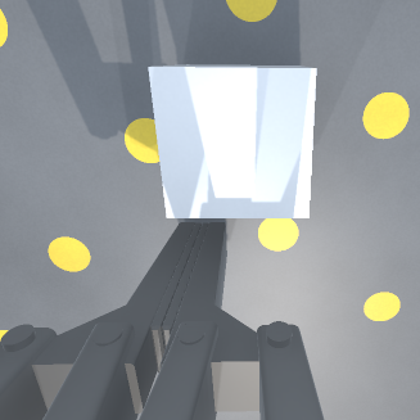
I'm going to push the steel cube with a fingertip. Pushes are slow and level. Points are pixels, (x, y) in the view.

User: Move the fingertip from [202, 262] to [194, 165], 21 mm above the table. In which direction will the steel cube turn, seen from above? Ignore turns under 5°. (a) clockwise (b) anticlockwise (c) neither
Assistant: a
